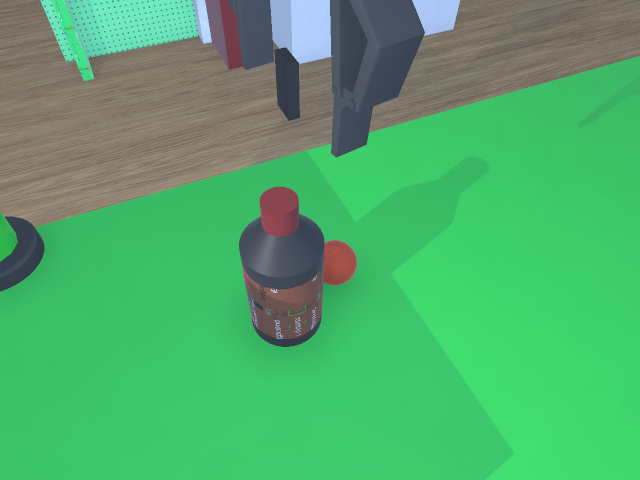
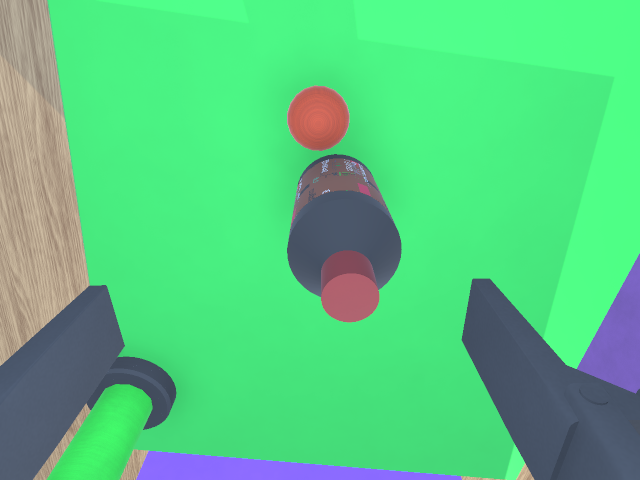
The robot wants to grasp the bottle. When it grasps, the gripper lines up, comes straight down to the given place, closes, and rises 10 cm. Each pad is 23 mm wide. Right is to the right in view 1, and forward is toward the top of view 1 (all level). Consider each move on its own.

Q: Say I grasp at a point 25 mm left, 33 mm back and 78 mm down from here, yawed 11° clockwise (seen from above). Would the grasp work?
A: Yes.

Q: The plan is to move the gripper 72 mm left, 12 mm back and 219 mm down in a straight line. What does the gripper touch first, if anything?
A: The bottle

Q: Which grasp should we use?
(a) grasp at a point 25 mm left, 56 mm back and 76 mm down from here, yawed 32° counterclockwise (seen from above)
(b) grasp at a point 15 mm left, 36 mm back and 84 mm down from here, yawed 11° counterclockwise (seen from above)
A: (b)

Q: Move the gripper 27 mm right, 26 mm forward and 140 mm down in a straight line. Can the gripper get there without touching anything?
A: Yes

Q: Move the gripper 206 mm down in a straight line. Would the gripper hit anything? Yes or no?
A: Yes

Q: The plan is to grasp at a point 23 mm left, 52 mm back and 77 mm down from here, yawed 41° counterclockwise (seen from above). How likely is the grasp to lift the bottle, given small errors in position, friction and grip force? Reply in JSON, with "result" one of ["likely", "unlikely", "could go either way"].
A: {"result": "could go either way"}
